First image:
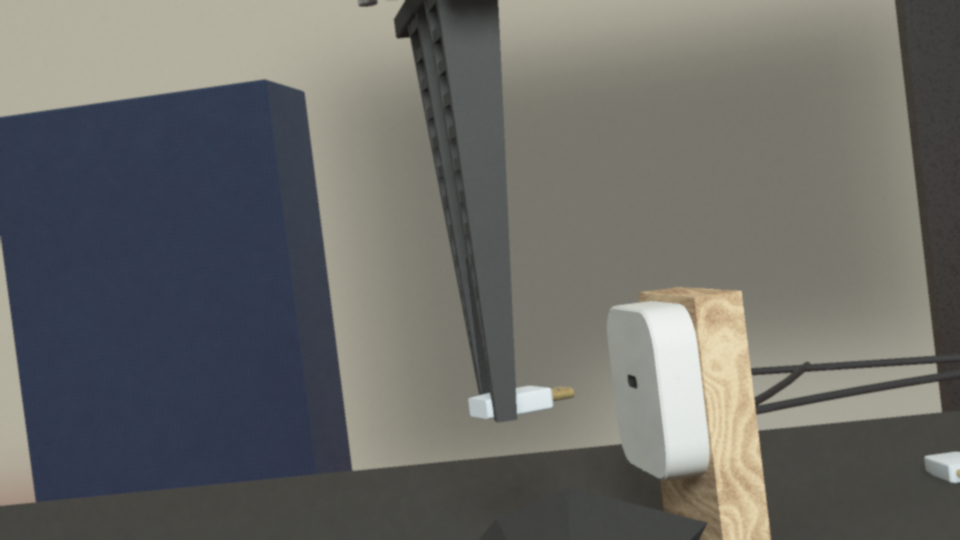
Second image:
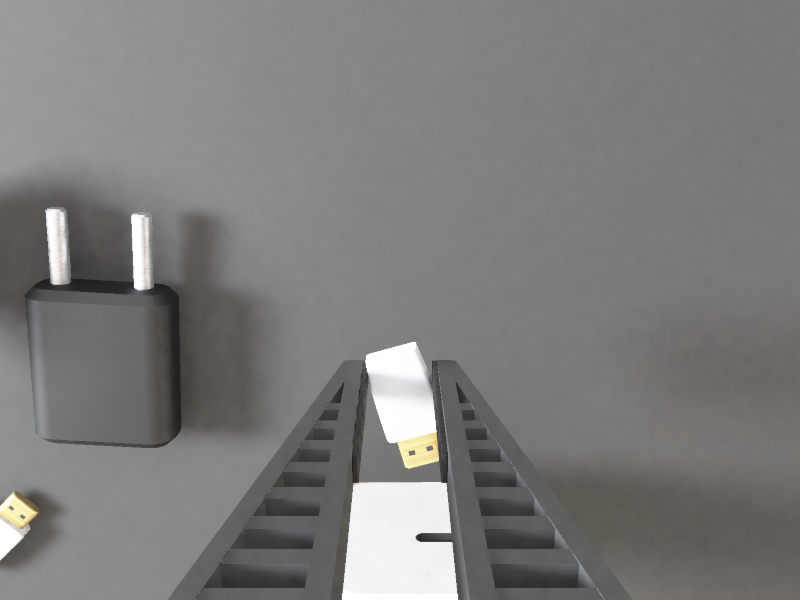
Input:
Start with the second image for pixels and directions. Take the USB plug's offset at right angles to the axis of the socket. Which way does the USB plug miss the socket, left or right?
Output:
left
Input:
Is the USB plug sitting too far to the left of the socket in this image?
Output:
Yes
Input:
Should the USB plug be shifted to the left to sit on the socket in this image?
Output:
No
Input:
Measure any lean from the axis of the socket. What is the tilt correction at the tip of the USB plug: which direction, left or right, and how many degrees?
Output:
Left, 16°
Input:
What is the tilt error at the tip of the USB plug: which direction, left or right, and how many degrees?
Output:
Right, 16°
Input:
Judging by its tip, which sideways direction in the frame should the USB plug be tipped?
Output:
Left
